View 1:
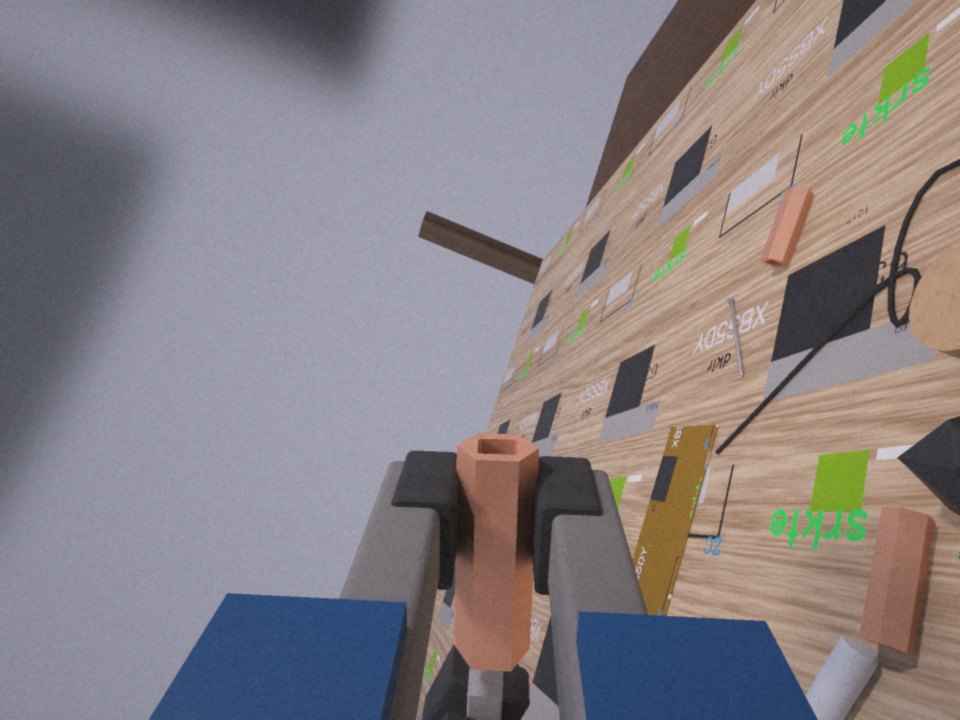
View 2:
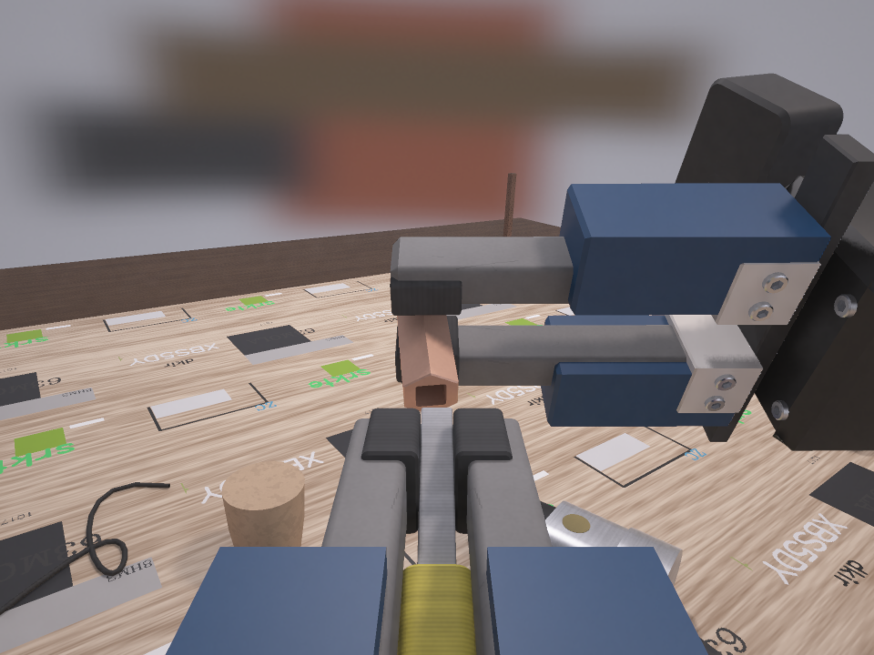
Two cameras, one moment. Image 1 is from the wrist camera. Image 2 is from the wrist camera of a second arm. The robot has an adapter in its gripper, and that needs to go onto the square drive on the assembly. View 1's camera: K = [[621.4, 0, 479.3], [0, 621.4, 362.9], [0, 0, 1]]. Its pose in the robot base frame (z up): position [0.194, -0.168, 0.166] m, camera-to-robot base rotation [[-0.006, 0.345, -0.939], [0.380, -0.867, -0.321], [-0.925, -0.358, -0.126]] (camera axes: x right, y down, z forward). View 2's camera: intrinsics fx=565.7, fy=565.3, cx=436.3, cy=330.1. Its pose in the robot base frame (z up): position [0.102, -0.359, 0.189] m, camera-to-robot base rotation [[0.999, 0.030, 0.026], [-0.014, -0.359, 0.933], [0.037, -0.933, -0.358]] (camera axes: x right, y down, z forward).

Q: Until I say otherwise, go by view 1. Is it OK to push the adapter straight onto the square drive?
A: No. Tilt the adapter's tail end 6 degrees toward the viewer, pivoting on its leading end. Shift the adapter 1 mm to the left and 1 mm toward the viewer. Then slide it straight on.
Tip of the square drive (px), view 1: (485, 682)
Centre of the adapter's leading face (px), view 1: (492, 648)
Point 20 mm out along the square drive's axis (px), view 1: (490, 595)
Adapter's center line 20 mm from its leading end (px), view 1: (494, 550)
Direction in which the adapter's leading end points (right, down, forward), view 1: [-0.02, 0.97, 0.24]
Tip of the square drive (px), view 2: (436, 417)
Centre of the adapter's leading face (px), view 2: (431, 395)
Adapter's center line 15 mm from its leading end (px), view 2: (424, 348)
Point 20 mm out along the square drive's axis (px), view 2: (436, 351)
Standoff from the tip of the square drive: 7 mm
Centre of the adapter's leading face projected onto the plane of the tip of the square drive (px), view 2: (430, 420)
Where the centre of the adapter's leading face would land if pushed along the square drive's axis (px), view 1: (490, 677)

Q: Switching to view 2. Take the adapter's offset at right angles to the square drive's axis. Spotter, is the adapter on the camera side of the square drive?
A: No

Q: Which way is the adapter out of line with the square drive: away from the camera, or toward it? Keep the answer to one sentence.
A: It is out of line away from the camera.

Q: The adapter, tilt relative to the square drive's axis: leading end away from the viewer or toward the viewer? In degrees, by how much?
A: 1 degree away

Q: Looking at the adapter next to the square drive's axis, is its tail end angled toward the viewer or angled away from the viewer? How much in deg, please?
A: 1 degree toward
